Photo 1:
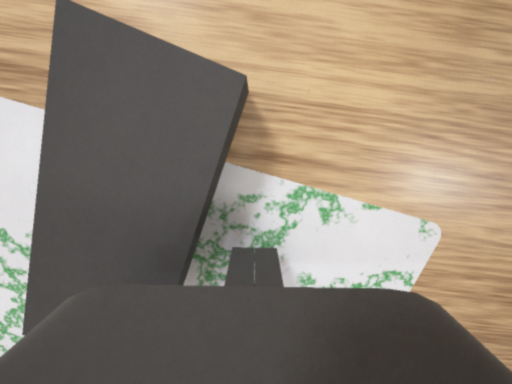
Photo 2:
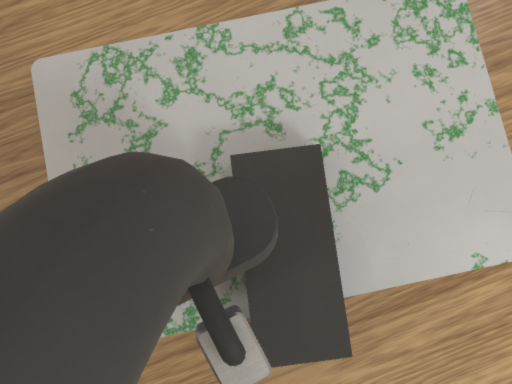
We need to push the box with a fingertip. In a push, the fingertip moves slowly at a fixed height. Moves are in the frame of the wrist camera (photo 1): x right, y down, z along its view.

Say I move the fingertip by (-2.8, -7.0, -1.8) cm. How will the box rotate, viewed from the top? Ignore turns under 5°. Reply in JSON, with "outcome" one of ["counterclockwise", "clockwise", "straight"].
{"outcome": "counterclockwise"}
